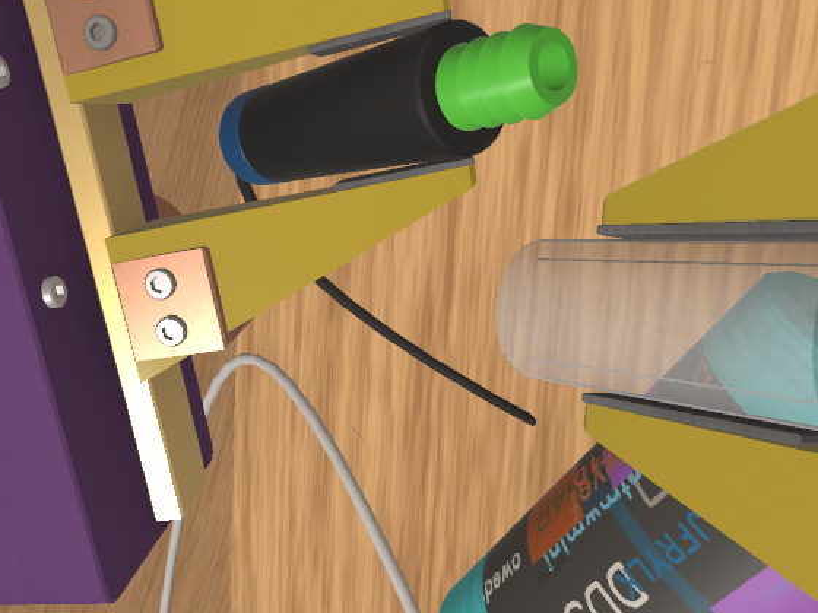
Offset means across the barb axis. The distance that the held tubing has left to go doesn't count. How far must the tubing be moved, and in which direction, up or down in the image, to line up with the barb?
31.5 mm up
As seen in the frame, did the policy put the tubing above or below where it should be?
Below
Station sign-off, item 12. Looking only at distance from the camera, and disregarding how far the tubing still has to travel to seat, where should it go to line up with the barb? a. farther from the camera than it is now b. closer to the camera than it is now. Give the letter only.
a
